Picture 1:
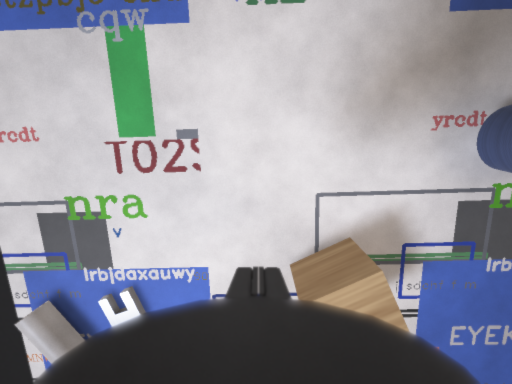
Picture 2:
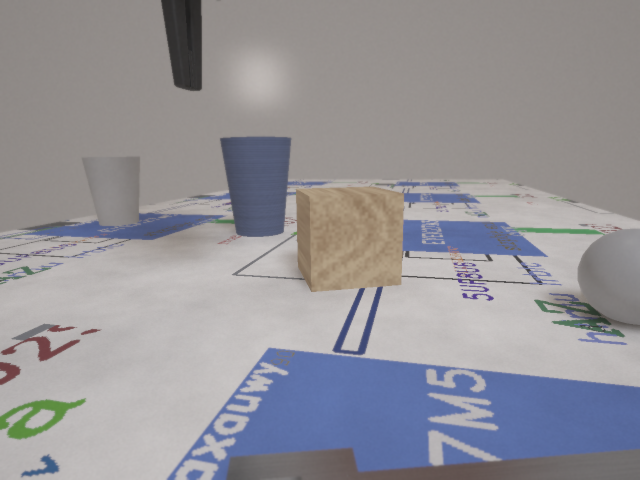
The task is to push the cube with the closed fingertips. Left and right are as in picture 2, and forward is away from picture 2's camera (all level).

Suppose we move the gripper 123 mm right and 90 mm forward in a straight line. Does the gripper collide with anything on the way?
No.
